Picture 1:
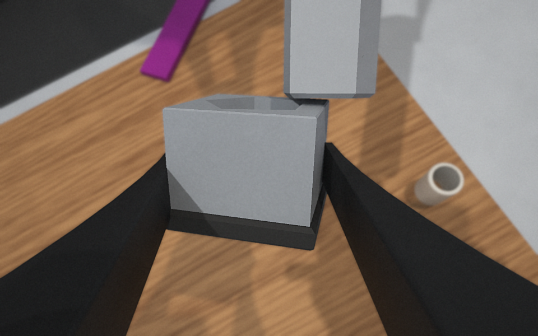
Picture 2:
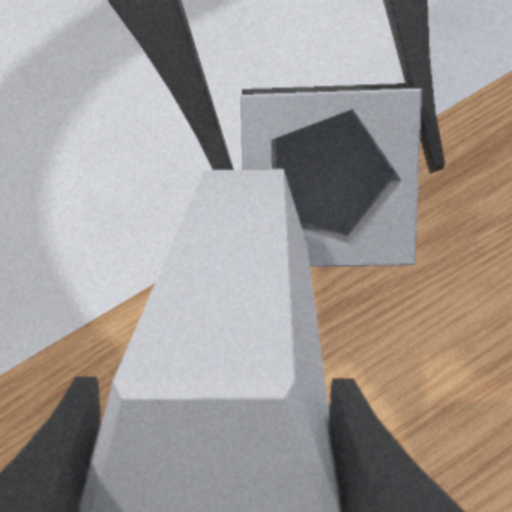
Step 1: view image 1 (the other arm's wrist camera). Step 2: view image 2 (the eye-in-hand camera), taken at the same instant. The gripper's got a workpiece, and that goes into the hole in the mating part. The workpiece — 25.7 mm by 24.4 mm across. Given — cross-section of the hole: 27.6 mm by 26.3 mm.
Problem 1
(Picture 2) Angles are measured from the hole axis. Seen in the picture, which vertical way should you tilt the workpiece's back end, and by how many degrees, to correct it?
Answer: Up, 5°
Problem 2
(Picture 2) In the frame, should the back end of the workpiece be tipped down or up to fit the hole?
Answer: up
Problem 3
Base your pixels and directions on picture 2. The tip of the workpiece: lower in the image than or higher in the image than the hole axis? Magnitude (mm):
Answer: 8.3 mm lower
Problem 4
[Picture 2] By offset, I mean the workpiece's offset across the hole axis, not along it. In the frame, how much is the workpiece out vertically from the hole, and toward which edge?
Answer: 8.3 mm, toward the bottom edge
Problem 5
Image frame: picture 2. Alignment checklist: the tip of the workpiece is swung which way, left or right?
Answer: left
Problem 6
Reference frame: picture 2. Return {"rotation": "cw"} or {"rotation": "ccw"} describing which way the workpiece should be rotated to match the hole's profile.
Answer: {"rotation": "ccw"}
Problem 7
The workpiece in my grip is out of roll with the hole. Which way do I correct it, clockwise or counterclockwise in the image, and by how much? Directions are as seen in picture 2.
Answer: Counterclockwise, by 19°.
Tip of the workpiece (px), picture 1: (326, 97)
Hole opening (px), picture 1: (256, 102)
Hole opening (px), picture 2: (329, 182)
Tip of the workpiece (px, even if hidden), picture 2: (244, 224)
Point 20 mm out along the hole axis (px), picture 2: (331, 190)
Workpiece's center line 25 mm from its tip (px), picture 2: (240, 252)
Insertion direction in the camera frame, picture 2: [0.08, -0.35, 0.93]
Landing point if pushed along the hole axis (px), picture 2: (244, 223)
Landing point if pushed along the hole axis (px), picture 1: (325, 102)
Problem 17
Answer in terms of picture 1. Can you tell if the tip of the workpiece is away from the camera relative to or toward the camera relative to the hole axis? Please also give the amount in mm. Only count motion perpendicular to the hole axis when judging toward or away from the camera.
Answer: 4.7 mm away
